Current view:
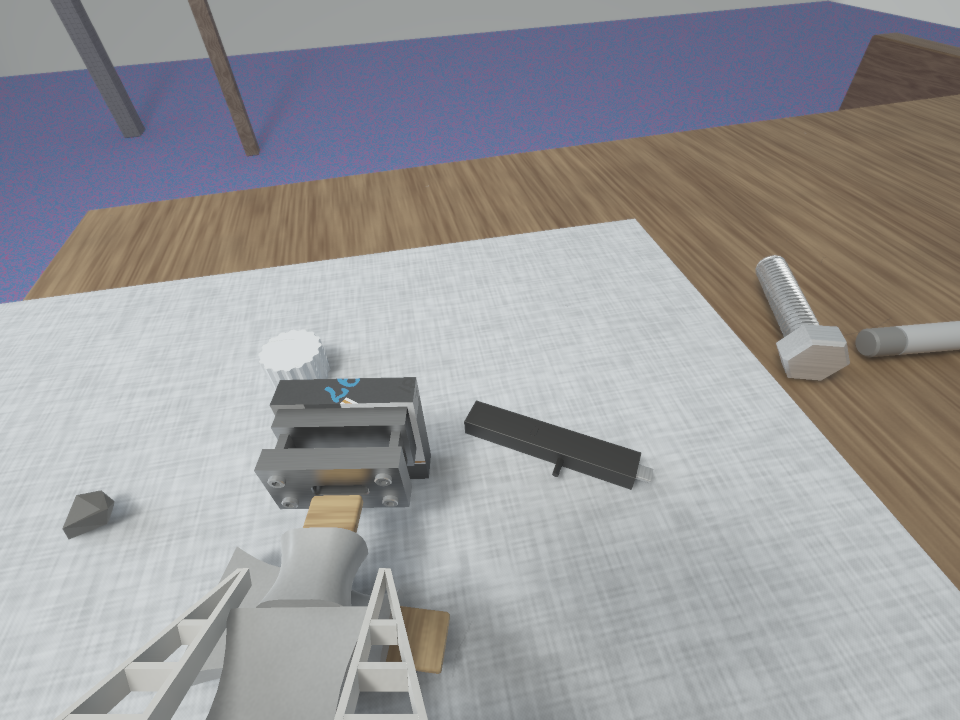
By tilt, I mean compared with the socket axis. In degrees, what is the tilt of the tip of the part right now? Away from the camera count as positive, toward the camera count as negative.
+5.5°

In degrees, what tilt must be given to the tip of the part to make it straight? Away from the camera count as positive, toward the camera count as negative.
-5.5°

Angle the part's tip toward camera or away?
toward

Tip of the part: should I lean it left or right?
Left.
